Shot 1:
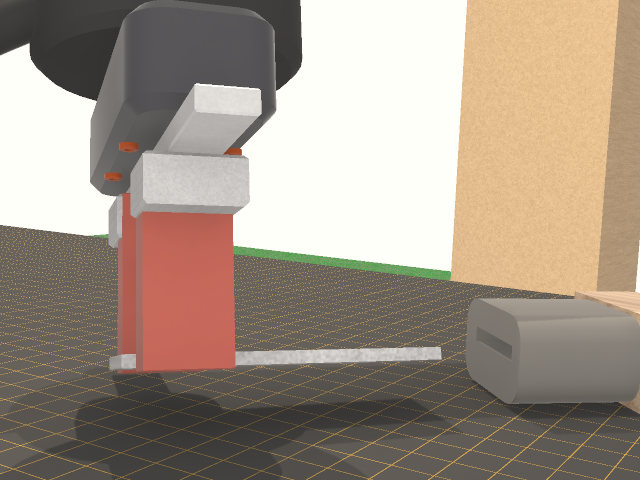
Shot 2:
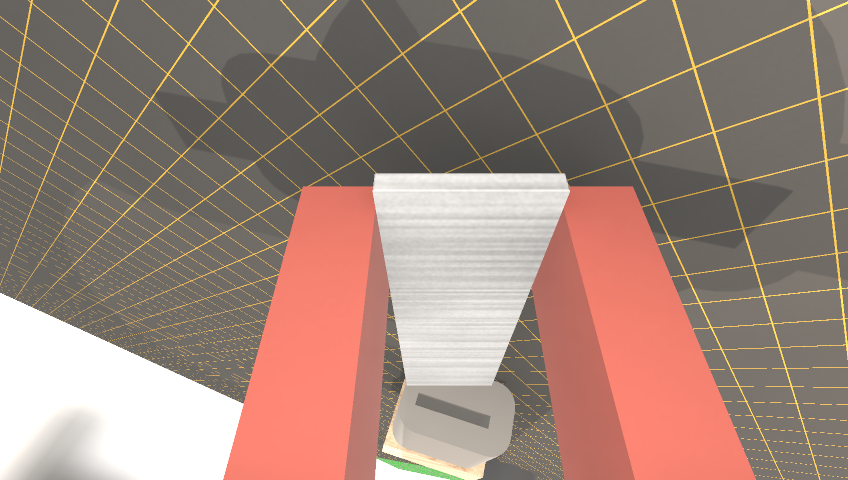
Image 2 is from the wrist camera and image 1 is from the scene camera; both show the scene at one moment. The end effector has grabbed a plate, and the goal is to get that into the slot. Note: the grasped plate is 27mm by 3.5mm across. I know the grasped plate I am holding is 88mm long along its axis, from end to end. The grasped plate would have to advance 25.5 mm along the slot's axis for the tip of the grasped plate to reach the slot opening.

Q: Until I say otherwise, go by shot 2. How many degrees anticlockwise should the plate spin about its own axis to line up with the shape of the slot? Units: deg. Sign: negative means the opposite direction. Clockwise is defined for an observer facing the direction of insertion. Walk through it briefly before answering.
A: Across its tip, its midline runs from (407, 380) to (491, 380)
Matched to the slot, that would run from (409, 369) to (490, 391)
So it's rolled about 15° anticlockwise
So: -15

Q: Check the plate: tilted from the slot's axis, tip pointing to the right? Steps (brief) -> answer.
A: Tip at (449, 380)
50 mm back along its center line: (456, 308)
If it were straight, that would be at (489, 314)
The difference has a component of 32.2 px to the left
At about 4.51 px/mm, that's 32.2 / 4.51 = 7.1 mm
Its back end leans asin(7.1 / 50) = 8° that way, so its tip points to the right
So: Yes

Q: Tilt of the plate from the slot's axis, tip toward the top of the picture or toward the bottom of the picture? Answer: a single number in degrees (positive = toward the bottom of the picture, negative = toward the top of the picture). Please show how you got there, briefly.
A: Tip at (449, 380)
50 mm back along its center line: (456, 308)
If it were straight, that would be at (489, 314)
The difference has a component of 5.2 px toward the top of the picture
At about 4.24 px/mm, that's 5.2 / 4.24 = 1.2 mm
Its back end leans asin(1.2 / 50) = 1° that way, so its tip points toward the bottom of the picture
So: +1

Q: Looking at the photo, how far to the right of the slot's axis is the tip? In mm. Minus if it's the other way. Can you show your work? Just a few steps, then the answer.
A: Tip at (449, 380), slot at (453, 410)
Gap along the axis ≈ 25.5 mm
Pushed straight in, it lands at (437, 399)
Its miss has a component of 15.8 px to the left
Scale that way ≈ 2.65 px/mm
Offset = 15.8 / 2.65 = 6.0 mm
So: -6.0

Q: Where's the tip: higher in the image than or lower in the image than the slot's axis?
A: Higher
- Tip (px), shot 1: (420, 354)
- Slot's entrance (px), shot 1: (493, 343)
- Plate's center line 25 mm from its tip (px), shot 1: (341, 356)
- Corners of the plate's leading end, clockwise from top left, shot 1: (400, 350), (441, 346), (441, 359), (401, 361)
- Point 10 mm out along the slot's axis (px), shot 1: (462, 343)
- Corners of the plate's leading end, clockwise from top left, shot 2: (407, 374), (490, 374), (491, 385), (406, 385)
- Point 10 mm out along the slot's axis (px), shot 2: (458, 404)
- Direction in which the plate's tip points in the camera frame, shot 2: [0.00, 0.59, 0.81]
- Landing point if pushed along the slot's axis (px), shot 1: (501, 354)

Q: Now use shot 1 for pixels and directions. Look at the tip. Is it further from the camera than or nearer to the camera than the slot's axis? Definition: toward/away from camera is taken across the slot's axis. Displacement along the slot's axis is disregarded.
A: Nearer

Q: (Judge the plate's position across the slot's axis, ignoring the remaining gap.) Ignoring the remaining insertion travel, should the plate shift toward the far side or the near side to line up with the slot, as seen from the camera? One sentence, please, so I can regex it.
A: It should shift toward the far side.

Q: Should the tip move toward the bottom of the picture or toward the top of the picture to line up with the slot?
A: Up

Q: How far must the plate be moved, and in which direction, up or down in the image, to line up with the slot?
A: 3.4 mm up
